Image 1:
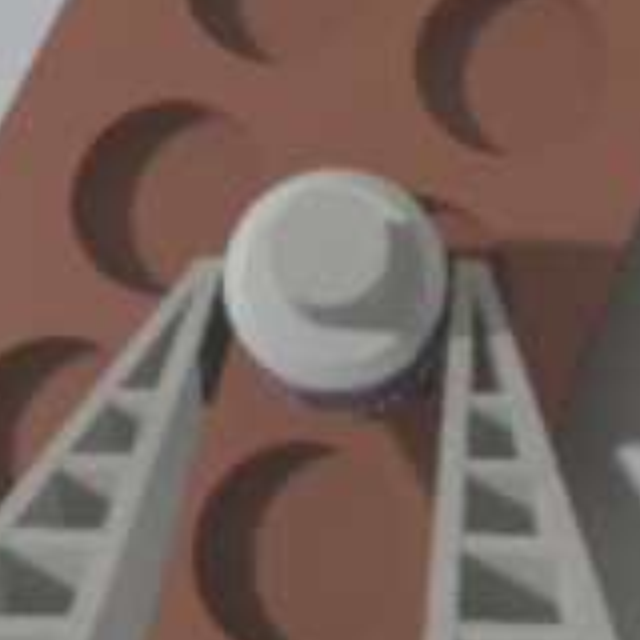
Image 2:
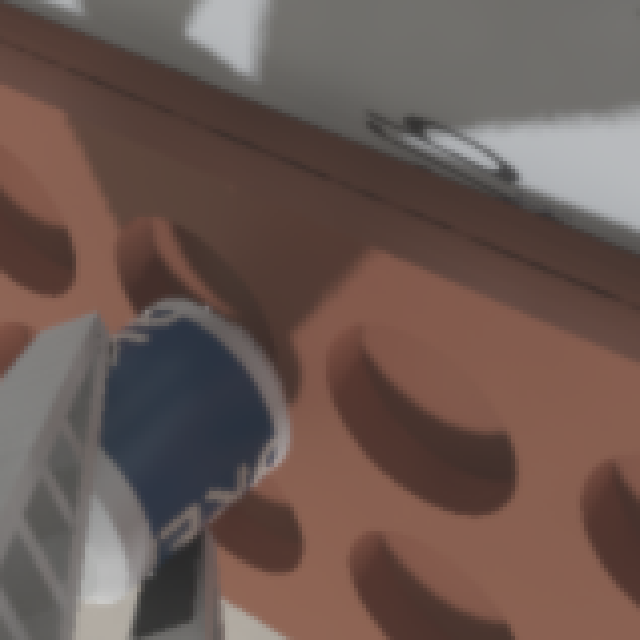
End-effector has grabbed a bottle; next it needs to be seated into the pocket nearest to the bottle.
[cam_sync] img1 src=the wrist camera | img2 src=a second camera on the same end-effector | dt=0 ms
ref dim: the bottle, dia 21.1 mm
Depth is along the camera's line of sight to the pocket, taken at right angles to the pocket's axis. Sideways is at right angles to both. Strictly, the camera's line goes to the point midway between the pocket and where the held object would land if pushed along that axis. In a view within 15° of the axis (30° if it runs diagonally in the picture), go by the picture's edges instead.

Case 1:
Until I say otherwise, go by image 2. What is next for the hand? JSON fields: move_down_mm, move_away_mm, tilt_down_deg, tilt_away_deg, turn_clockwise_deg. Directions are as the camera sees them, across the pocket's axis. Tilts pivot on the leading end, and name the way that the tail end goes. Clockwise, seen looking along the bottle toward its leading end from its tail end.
{"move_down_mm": -7.7, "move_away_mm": -0.4, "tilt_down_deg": 3, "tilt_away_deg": 2, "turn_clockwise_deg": 0}

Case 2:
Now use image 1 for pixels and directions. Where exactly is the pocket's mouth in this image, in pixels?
(410, 294)

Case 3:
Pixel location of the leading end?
(345, 320)

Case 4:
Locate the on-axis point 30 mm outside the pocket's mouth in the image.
(391, 233)

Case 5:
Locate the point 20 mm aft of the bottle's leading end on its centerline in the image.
(337, 287)

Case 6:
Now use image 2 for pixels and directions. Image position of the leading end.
(226, 375)

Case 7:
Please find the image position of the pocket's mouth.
(193, 308)

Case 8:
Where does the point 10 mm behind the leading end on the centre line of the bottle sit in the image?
(160, 427)

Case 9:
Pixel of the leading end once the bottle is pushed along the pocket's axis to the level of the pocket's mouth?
(238, 364)

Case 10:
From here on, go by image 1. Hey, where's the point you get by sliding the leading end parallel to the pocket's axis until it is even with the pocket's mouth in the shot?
(346, 323)
